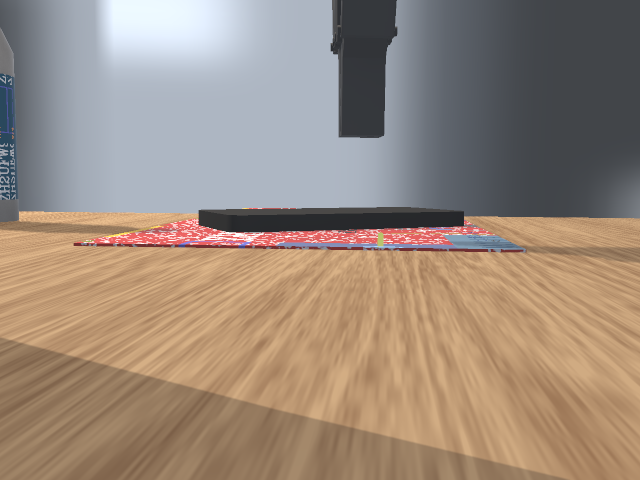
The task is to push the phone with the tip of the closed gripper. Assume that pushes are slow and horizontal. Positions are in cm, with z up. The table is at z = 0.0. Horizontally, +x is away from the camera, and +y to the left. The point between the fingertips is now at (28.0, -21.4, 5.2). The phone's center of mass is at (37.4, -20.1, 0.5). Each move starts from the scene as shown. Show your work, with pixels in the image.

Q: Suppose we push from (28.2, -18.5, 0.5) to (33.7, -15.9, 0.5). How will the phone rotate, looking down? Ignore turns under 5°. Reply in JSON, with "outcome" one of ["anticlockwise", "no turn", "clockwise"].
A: Center of mass: (332, 217)
Path: (304, 227) to (263, 220)
Looking along the push, its line passes 5.4 cm left of the center of mass.
Pushing on the left turns it clockwise.
Answer: {"outcome": "clockwise"}

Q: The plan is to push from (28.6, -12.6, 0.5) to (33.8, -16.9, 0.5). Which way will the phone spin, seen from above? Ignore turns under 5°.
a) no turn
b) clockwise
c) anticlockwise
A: Center of mass: (332, 217)
Path: (191, 226) to (279, 221)
Looking along the push, its line passes 0.2 cm left of the center of mass.
That leaves almost no lever to turn it.
Answer: a

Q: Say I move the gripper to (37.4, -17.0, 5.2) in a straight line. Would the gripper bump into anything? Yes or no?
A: Path of the gripper's tip: (360, 136) to (284, 145)
Height above the table: 5.2 cm to 5.2 cm
Nothing is in the way.
Answer: No
